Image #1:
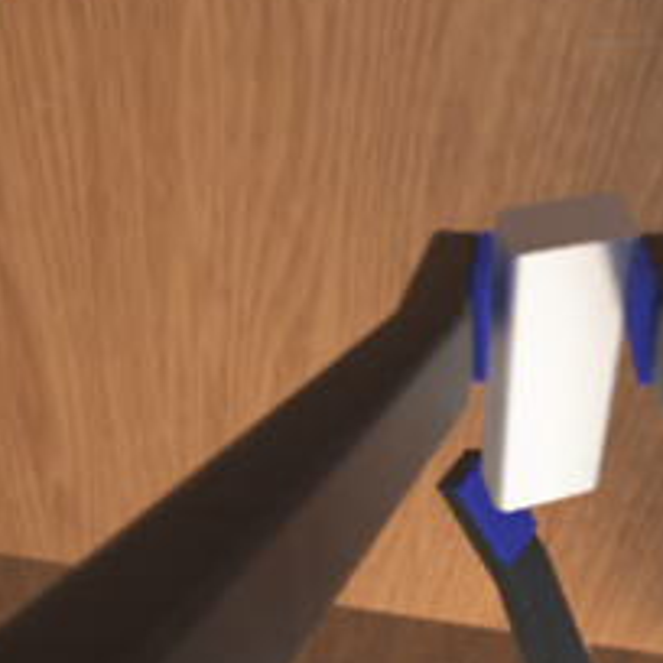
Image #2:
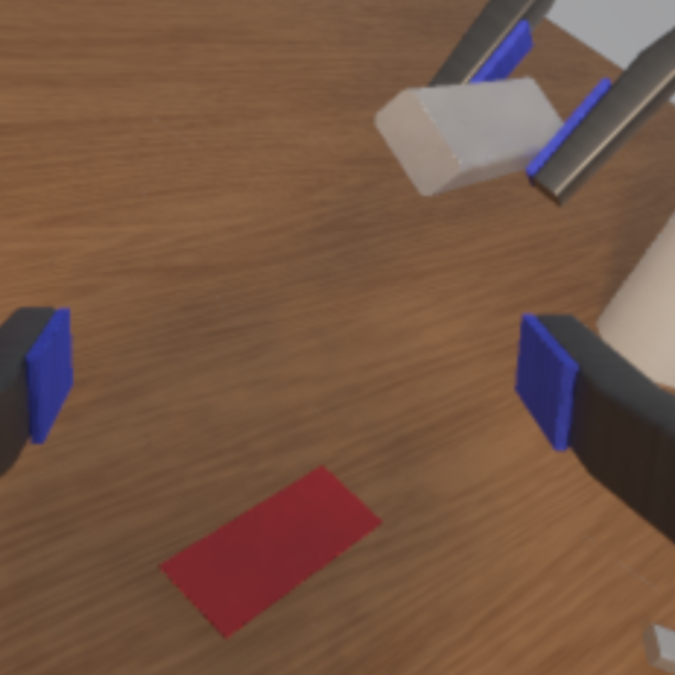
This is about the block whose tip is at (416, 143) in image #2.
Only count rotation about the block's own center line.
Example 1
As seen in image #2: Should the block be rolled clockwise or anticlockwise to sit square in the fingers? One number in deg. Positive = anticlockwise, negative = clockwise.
18.3

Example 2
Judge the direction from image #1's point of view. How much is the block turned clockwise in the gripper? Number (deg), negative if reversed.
-18.3

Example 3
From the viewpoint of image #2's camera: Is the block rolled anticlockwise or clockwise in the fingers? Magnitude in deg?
clockwise, 18.3°
